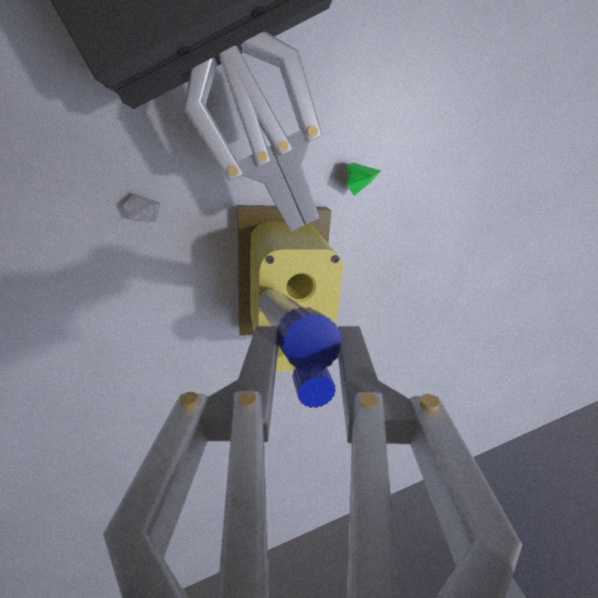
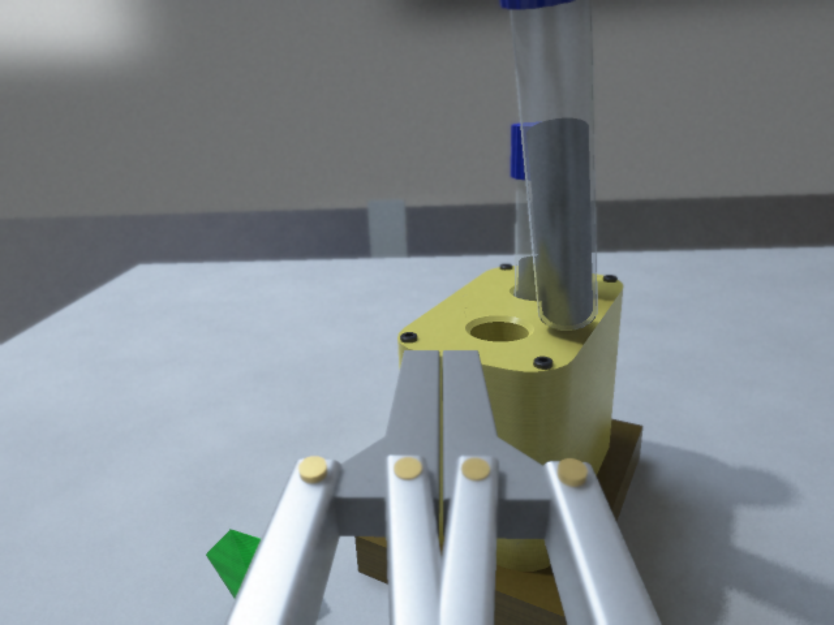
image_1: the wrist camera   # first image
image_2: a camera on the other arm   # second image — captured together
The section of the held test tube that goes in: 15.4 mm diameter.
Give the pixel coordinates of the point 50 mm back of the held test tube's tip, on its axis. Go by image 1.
[288, 318]

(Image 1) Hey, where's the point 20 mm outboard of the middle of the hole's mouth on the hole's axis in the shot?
[308, 303]

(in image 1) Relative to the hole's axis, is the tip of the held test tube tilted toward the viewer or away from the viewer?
Away

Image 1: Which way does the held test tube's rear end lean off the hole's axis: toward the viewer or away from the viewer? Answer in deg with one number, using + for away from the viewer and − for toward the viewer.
-17

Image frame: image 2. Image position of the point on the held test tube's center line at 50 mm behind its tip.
[557, 133]

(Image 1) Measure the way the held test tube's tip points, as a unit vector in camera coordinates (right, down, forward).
[-0.20, -0.14, 0.97]

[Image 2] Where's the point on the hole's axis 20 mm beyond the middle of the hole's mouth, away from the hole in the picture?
[500, 257]

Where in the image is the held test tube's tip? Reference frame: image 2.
[567, 314]

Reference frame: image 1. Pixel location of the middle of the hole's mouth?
[300, 287]

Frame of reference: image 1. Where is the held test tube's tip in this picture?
[271, 302]

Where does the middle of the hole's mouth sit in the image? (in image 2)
[499, 328]

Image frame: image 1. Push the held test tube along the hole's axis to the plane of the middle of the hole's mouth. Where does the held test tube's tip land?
[270, 298]

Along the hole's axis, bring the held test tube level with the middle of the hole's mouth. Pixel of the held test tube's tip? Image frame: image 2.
[566, 329]
